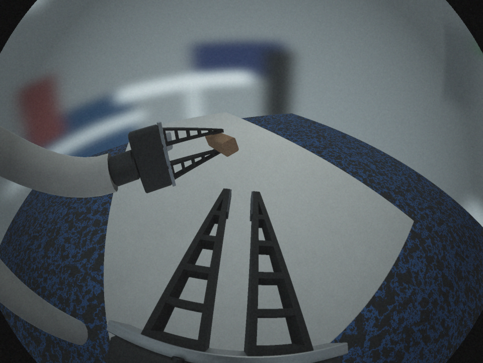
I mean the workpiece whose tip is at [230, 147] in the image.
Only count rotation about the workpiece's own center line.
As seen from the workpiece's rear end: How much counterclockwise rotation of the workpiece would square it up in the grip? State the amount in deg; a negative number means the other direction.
15
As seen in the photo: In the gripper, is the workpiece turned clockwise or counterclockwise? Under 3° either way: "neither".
Counterclockwise
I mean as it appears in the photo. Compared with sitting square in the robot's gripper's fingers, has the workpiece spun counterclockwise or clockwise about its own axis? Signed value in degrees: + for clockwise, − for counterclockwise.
-15
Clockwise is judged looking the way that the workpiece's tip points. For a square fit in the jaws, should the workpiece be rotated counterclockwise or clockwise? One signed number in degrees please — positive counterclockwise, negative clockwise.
15
